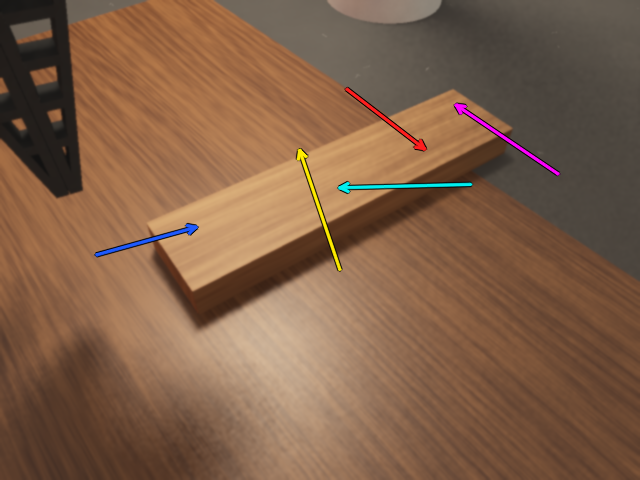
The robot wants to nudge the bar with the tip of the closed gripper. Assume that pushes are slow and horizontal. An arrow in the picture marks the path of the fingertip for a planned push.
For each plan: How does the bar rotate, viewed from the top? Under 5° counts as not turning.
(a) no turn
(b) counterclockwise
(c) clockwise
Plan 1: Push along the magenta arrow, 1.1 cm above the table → b
